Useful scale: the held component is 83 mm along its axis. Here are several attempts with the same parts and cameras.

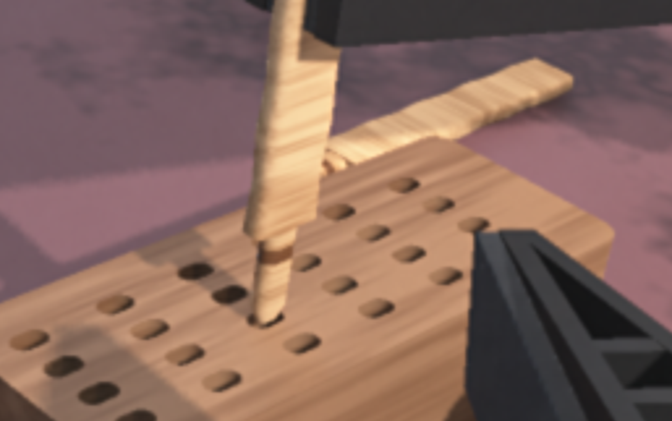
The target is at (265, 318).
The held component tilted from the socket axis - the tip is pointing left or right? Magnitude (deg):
0°
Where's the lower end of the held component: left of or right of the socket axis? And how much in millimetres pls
0 mm
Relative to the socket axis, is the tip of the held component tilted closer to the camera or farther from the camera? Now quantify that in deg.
0°
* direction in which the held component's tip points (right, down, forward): [-0.09, 0.86, 0.50]
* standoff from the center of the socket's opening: 0 mm

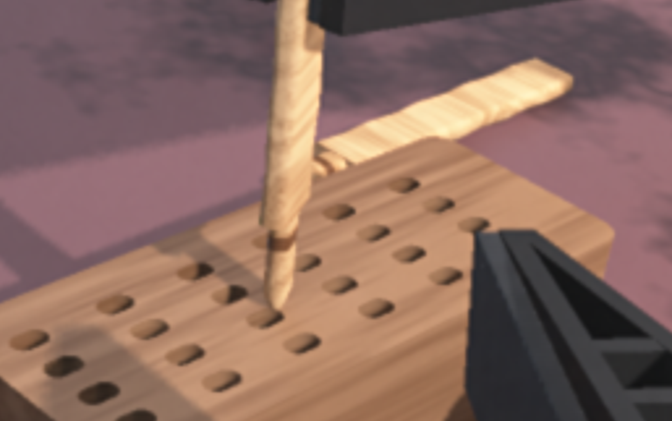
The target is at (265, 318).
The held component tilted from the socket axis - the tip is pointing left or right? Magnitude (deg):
right, 3°
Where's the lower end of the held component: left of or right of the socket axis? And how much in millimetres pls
right, 1 mm
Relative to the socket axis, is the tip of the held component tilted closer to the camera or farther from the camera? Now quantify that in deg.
0°
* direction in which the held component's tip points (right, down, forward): [-0.04, 0.86, 0.50]
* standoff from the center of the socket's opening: 0 mm

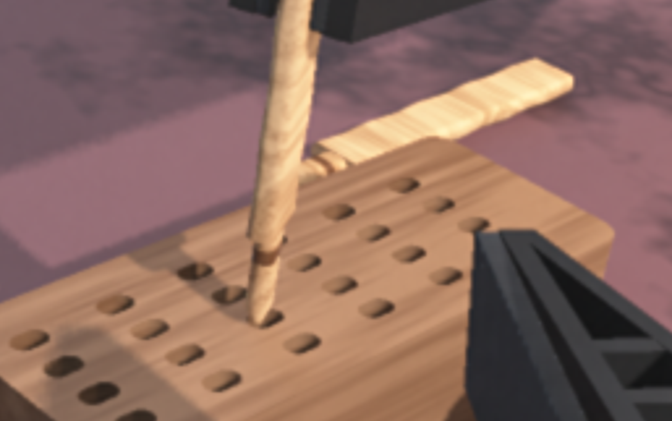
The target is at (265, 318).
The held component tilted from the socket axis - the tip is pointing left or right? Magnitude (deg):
0°
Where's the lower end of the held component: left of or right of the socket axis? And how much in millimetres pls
left, 1 mm
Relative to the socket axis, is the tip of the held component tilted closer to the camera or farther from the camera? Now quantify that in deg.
0°
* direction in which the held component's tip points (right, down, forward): [-0.09, 0.86, 0.50]
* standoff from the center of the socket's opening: 1 mm

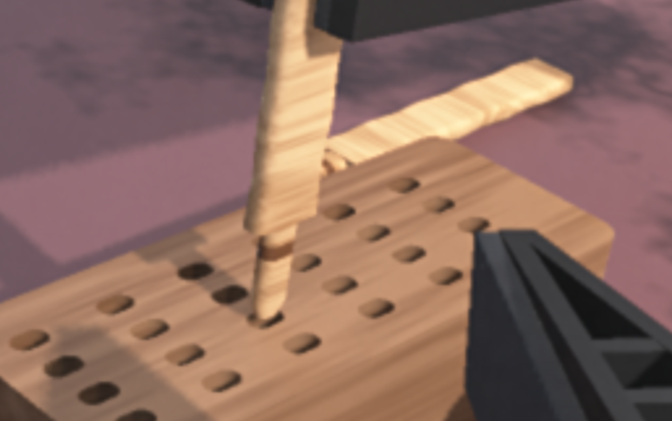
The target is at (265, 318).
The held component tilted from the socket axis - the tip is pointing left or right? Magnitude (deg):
0°
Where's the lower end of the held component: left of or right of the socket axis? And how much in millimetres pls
0 mm
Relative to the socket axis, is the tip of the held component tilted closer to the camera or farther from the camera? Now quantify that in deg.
0°
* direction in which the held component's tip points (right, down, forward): [-0.10, 0.86, 0.50]
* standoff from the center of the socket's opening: 1 mm
